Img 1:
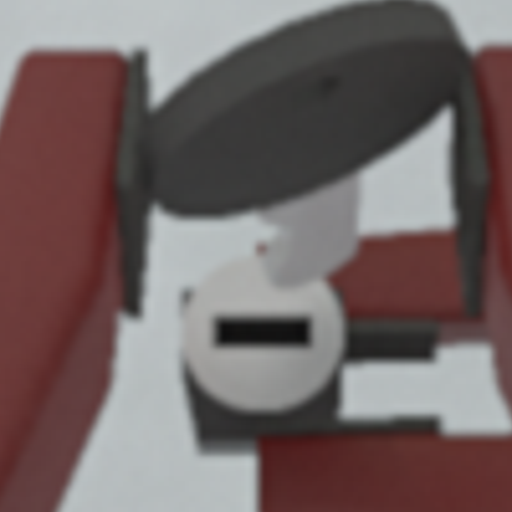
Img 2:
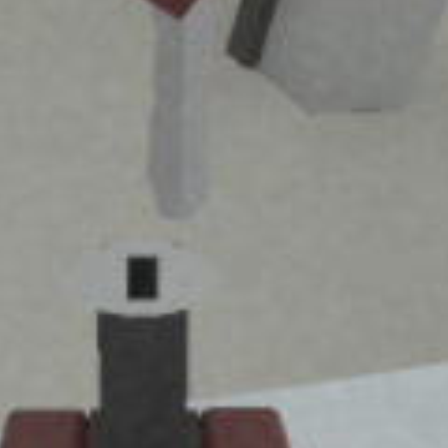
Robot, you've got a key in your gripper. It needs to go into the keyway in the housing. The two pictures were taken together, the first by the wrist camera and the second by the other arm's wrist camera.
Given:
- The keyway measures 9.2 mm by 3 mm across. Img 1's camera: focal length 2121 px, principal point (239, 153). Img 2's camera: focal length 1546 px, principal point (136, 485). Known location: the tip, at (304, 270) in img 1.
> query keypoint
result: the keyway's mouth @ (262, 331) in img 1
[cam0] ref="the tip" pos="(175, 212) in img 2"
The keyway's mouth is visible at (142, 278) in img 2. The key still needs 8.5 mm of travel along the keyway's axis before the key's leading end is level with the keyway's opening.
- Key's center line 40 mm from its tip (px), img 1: (303, 91)
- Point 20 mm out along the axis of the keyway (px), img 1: (257, 261)
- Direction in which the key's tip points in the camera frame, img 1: [0.03, 0.36, 0.93]
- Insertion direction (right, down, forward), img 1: [0.03, 0.36, 0.93]
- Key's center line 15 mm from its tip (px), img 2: (176, 48)
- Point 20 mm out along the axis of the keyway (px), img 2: (141, 73)
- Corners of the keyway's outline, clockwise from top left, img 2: (126, 256), (157, 255), (158, 301), (126, 301)
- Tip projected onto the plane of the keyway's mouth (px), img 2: (174, 297)
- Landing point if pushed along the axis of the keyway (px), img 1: (304, 299)

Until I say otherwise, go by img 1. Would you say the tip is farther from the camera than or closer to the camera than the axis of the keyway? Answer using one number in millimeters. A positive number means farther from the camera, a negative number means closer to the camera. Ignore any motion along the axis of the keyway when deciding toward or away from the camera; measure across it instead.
3

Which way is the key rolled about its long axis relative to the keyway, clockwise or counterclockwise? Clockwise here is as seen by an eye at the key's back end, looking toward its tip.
Counterclockwise

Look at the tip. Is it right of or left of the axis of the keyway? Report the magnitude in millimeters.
Right, 4 mm

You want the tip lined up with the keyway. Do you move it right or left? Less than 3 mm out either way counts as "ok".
Left

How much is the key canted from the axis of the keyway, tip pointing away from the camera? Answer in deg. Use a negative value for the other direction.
0.0

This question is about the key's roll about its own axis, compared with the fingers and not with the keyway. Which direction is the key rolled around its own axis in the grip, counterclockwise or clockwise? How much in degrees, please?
Counterclockwise, 22.6 degrees
